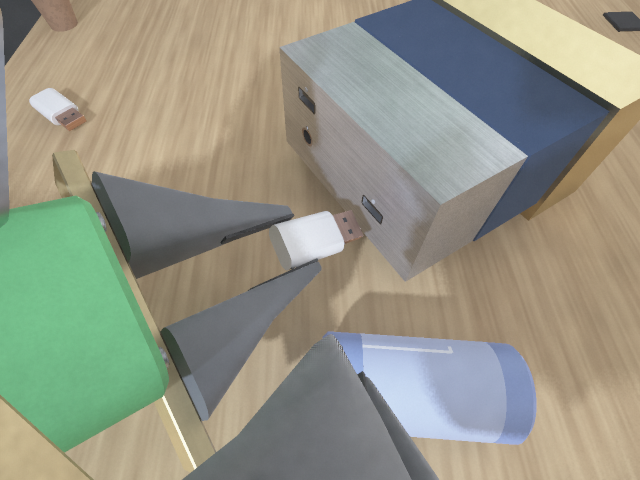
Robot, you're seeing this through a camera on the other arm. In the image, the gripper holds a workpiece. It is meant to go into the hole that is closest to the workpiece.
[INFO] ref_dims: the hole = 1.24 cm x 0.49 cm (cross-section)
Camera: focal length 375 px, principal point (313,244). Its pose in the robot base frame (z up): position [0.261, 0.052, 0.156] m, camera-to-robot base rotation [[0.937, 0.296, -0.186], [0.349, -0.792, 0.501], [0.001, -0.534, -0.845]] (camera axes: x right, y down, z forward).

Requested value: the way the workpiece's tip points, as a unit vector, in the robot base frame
[0.57, 0.76, -0.33]
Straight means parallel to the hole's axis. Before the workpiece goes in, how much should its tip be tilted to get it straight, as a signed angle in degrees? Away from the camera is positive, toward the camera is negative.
-17°
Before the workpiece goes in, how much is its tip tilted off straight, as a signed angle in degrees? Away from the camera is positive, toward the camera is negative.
+17°
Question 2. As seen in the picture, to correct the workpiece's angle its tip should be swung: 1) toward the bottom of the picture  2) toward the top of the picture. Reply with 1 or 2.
2
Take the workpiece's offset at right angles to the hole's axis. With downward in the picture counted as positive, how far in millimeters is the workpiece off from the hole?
+2 mm
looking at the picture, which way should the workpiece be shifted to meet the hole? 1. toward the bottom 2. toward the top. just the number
2
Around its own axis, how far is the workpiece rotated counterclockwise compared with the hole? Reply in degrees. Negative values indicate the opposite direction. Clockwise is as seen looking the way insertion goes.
-21
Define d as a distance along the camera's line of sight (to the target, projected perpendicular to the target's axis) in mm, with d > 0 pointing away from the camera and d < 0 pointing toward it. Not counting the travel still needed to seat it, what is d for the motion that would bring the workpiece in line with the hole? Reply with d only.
-4
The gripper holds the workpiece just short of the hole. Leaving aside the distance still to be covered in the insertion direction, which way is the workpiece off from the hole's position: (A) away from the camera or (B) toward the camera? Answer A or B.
A
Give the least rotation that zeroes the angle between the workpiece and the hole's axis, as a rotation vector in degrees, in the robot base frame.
[15, -12, -1]
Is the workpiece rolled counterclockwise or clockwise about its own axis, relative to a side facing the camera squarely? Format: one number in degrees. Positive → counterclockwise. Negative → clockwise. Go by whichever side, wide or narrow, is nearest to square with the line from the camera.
+12
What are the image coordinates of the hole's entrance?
(372,209)
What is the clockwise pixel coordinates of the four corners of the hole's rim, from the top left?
(363,195), (382,216), (380,223), (362,203)
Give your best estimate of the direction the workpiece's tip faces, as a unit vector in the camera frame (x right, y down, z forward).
[0.80, -0.26, 0.55]
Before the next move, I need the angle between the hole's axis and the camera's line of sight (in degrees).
63°
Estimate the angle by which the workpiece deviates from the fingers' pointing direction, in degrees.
6°
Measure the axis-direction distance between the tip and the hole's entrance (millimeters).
8 mm
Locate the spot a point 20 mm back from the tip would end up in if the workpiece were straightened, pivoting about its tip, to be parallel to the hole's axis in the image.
(314,246)
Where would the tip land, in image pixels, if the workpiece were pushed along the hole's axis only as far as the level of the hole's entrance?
(370,216)
